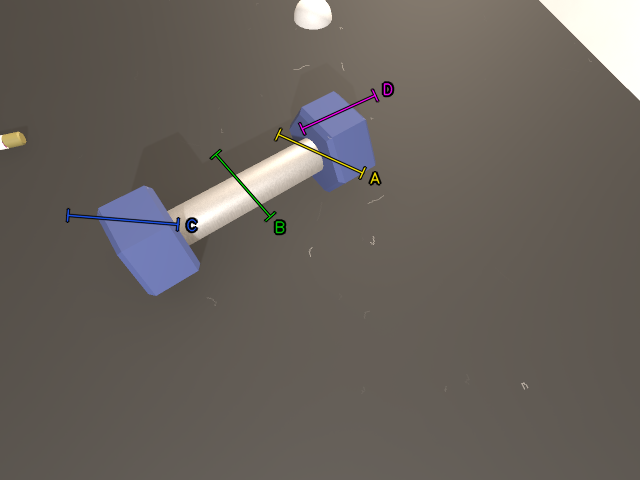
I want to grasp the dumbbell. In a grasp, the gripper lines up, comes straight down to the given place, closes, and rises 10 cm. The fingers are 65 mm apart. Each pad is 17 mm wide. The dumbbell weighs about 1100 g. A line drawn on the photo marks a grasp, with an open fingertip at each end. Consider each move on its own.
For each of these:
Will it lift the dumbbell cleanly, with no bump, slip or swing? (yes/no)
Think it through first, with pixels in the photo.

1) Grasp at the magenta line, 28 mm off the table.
Open fingertips: (302, 128) and (375, 95)
Way in: a finger hits the dumbbell at (306, 105).
Answer: no

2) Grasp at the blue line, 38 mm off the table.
Open fingertips: (67, 215) and (177, 224)
Way in: a finger hits the dumbbell at (163, 220).
Answer: no
